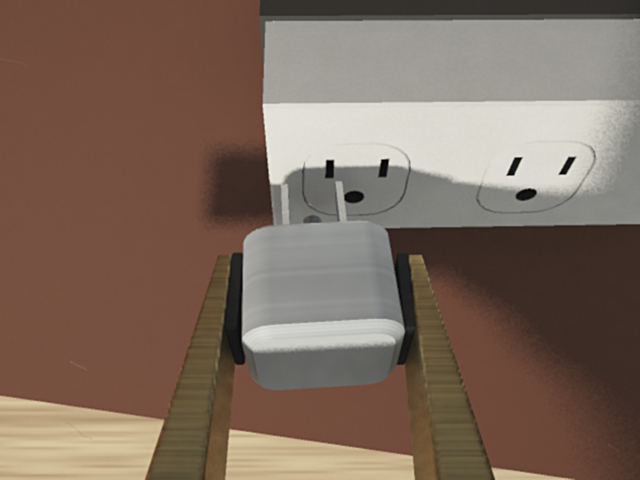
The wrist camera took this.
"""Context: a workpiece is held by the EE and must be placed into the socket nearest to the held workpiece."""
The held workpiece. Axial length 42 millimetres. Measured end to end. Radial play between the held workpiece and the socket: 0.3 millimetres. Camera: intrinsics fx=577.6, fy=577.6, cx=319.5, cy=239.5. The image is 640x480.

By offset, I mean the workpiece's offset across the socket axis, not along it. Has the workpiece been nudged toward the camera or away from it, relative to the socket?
Away from it

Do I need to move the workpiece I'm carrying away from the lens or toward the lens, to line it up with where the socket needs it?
I need to move it toward the lens.

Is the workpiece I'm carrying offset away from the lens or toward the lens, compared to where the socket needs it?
It's offset away from the lens.

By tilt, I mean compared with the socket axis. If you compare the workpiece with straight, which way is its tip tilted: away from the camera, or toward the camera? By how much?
Away from the camera, 4 degrees

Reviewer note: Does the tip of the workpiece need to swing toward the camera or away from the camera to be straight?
The tip needs to swing 4° toward the camera.

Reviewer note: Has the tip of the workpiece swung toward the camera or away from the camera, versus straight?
The tip has swung 4° away from the camera.

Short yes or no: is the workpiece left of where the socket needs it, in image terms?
Yes

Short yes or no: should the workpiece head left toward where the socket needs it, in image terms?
No

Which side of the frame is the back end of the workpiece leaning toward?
Right

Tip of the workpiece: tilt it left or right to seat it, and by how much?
Right by 2°
